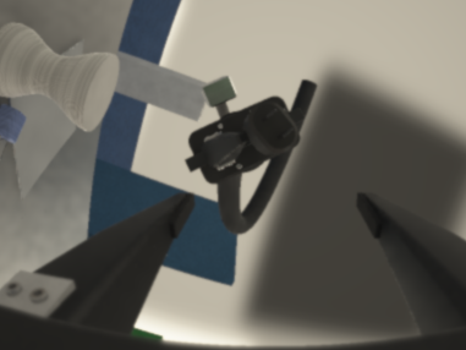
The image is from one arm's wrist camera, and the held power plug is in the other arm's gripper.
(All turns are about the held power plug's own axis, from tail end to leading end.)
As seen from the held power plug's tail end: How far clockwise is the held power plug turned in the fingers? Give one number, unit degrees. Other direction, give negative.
+15
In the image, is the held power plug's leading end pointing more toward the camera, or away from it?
toward
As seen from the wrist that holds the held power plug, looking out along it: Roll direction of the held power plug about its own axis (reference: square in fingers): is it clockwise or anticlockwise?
clockwise
